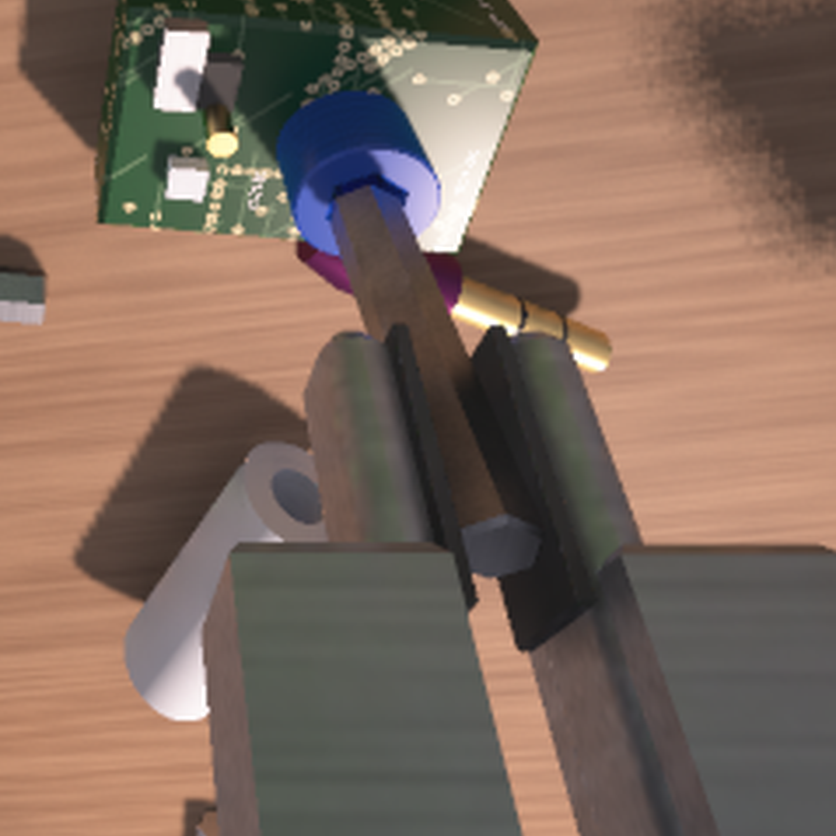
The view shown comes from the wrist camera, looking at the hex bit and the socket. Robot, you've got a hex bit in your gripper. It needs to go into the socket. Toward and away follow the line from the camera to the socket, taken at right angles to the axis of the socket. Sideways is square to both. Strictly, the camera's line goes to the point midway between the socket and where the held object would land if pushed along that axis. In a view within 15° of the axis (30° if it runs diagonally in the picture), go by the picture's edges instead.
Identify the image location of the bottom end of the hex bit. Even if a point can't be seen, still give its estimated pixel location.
[363, 210]
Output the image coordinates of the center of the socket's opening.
[367, 205]
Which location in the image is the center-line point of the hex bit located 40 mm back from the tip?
[495, 546]
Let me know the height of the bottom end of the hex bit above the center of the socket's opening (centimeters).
0.14 cm
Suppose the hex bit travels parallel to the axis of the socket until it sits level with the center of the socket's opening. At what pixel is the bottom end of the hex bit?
[360, 202]
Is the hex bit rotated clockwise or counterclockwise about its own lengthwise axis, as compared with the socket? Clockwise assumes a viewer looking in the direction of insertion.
Counterclockwise
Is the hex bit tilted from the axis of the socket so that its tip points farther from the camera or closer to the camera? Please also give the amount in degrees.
Farther, 0.2 degrees
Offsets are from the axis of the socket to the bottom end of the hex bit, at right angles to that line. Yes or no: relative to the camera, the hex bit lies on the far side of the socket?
No
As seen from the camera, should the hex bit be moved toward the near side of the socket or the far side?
far
